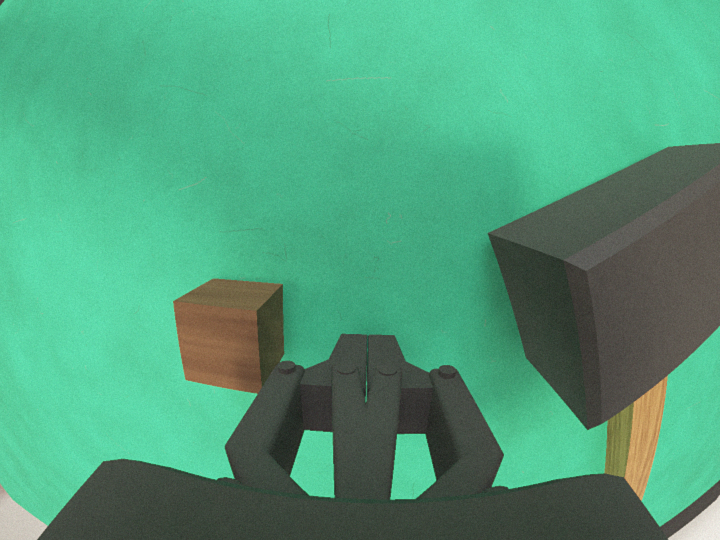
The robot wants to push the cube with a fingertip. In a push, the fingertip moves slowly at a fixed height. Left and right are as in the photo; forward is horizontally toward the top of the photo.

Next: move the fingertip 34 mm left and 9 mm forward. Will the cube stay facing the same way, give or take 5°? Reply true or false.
true

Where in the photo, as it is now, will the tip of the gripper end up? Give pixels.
(266, 327)

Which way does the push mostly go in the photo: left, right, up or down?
left
